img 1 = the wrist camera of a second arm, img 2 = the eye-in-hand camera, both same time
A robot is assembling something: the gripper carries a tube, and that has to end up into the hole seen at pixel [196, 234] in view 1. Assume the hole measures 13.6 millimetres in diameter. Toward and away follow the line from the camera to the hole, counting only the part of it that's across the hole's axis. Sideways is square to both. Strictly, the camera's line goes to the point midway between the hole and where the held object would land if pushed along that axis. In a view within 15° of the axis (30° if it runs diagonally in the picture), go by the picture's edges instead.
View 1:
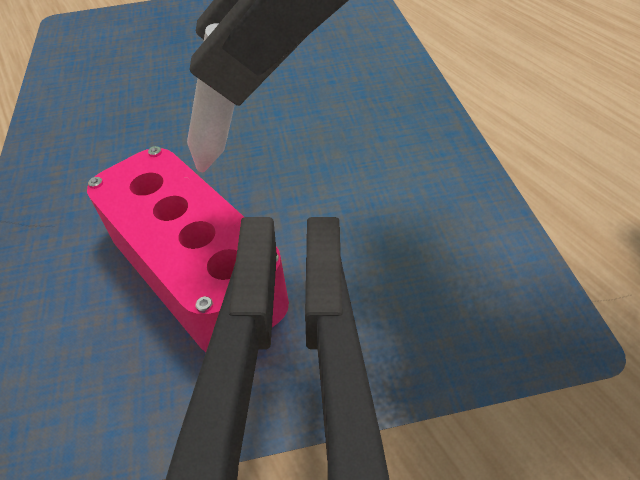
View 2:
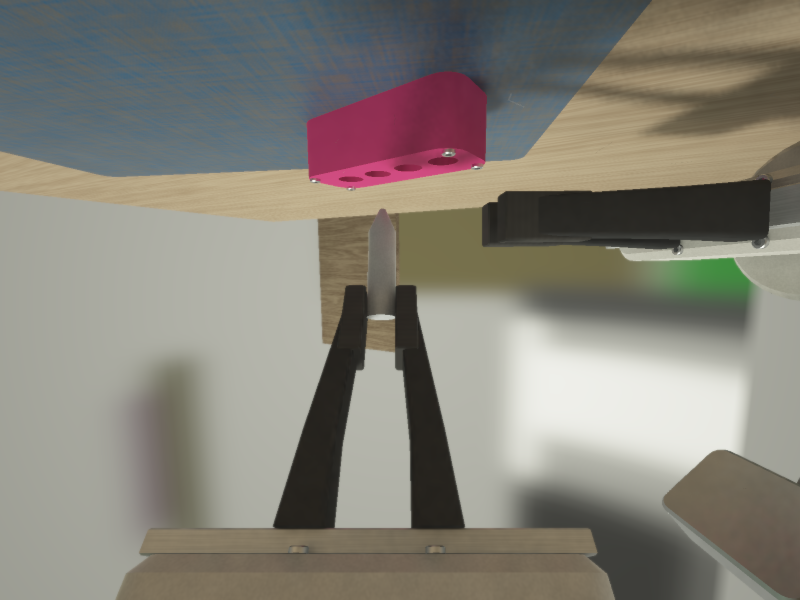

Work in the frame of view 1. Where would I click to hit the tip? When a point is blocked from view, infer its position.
(201, 169)

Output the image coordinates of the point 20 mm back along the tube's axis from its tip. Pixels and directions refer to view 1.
(210, 123)

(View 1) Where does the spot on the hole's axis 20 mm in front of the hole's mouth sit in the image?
(183, 195)

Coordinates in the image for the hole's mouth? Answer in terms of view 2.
(408, 168)

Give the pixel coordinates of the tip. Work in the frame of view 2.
(382, 210)

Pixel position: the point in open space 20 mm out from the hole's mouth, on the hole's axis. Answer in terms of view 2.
(408, 210)

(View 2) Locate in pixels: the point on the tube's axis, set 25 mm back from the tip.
(381, 260)

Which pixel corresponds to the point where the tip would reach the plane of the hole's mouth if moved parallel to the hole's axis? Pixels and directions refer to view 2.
(381, 165)

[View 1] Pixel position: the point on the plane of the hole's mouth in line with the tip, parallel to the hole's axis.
(213, 209)

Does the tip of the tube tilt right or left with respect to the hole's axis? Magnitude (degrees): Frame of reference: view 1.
20 degrees left

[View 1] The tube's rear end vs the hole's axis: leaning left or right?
Right

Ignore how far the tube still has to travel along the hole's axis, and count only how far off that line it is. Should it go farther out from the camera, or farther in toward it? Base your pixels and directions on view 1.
Farther in toward the camera, 10.4 mm.

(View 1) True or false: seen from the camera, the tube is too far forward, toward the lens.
False

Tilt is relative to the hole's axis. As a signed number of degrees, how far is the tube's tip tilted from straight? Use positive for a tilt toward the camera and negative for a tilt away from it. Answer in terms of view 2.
-21°

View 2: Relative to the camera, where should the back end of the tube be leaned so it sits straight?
Away from the camera

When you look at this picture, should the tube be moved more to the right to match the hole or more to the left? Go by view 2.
right

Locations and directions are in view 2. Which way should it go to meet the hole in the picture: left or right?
Right
